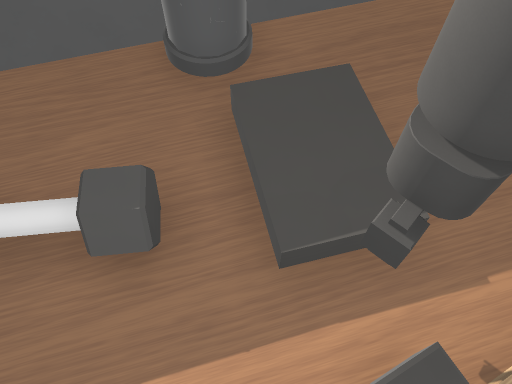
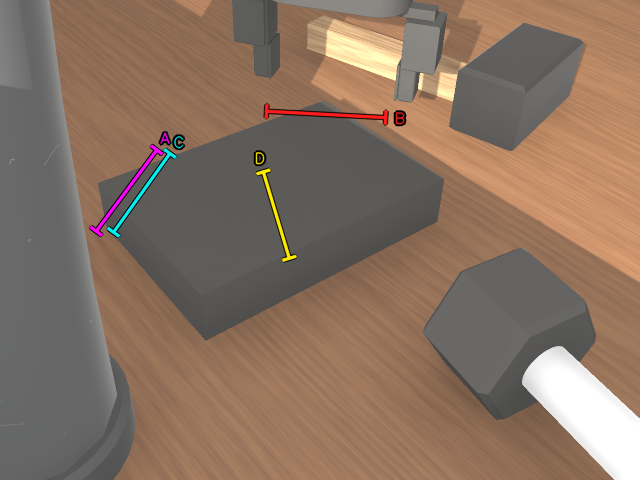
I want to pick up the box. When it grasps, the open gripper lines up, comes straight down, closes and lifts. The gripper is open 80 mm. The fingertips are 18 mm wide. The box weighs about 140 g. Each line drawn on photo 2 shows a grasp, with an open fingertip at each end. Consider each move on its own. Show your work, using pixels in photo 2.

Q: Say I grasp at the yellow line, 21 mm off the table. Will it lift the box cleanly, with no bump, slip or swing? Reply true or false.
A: Open fingertips: (263, 171) and (289, 258)
Way in: a finger hits the box at (305, 241).
Answer: false

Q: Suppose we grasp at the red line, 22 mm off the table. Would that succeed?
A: Open fingertips: (266, 111) and (385, 117)
Way in: clear.
The fingers overlap it by 10 mm from their tips.
They meet a corner or a slope.
That's too steep for friction to hold.
Answer: No
